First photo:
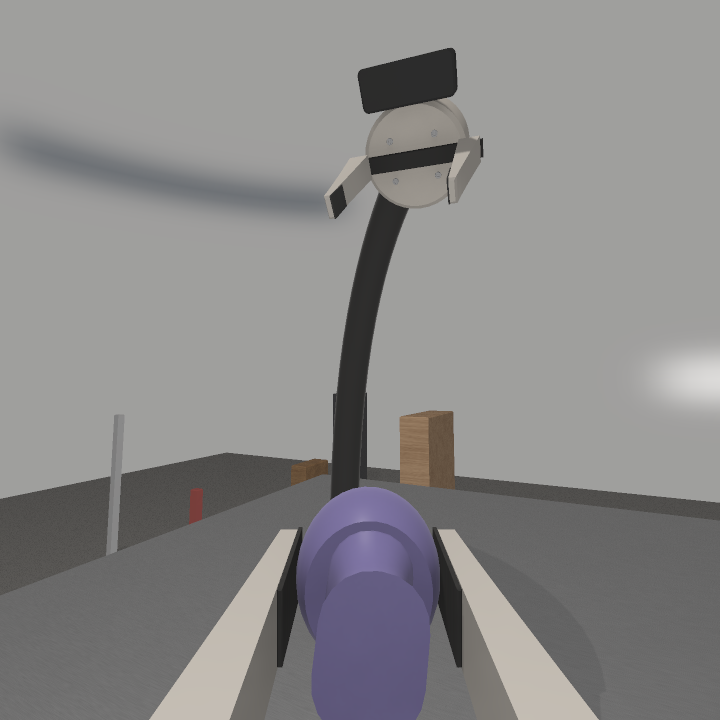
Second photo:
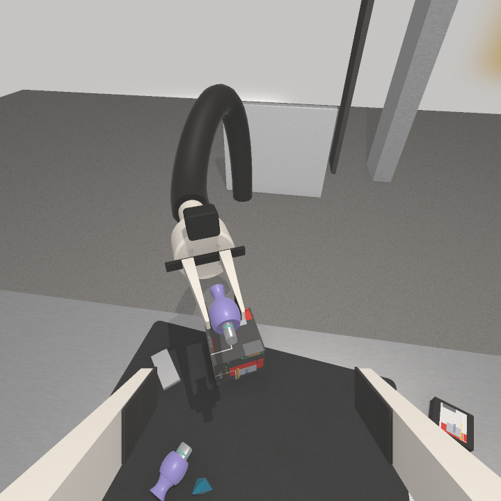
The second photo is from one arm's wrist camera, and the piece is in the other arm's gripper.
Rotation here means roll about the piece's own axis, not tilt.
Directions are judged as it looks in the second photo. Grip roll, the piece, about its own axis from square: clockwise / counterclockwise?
Counterclockwise

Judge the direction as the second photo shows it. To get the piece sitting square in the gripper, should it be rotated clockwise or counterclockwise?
Clockwise

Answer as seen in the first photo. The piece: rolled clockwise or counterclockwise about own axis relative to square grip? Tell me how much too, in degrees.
Clockwise, 7°

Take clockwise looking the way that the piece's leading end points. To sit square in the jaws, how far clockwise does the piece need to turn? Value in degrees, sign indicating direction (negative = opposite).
-7
